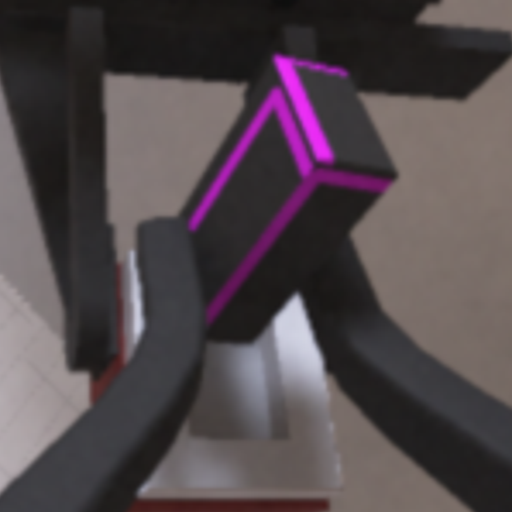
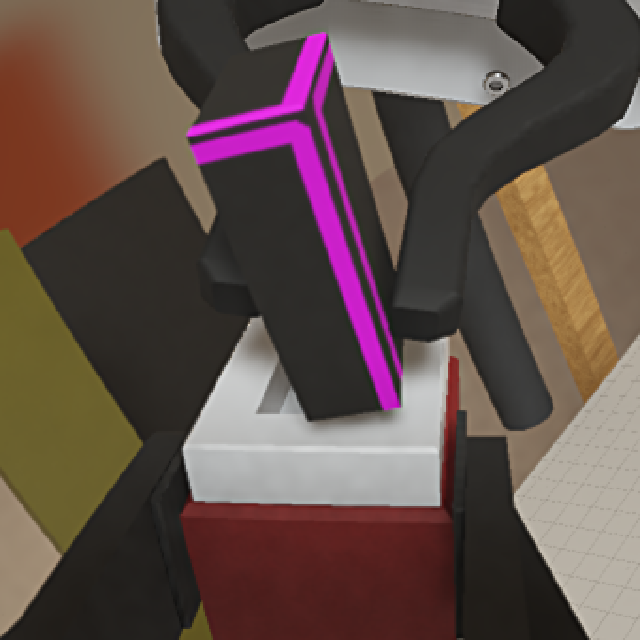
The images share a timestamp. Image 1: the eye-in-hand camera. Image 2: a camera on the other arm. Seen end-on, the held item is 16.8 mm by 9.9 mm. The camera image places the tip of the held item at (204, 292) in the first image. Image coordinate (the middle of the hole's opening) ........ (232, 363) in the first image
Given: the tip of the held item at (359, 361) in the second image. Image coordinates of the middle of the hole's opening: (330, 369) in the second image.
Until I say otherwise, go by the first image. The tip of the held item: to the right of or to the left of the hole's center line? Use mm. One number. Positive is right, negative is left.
-5.1
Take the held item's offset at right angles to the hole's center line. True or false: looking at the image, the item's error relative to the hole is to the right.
False
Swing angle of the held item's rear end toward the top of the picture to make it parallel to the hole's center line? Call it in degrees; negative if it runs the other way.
-15
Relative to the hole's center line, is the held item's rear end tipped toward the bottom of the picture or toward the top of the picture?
up
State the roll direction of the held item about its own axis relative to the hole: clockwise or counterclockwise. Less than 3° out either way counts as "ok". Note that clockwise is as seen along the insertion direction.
ok
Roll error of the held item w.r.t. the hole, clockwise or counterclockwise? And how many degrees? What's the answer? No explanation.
counterclockwise, 1°
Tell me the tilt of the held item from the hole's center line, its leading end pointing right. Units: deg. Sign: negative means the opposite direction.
-10
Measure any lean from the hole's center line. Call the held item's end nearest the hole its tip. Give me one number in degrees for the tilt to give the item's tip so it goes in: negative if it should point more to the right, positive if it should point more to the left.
-10°
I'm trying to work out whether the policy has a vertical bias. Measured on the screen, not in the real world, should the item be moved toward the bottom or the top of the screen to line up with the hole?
Bottom
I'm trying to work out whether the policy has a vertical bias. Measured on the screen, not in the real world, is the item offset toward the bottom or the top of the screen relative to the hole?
Top
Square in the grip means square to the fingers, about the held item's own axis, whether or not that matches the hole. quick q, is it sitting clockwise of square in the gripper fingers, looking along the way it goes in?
no
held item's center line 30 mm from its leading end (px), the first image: (316, 136)
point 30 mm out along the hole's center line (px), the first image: (321, 283)
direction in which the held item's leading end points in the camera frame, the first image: [-0.30, 0.65, 0.70]
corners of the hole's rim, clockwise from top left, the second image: (290, 331), (395, 331), (379, 414), (255, 413)
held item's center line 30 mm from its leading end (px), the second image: (273, 115)
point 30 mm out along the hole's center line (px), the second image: (312, 122)
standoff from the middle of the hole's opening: 5.5 mm
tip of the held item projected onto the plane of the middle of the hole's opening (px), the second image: (362, 405)
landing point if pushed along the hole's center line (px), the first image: (193, 306)
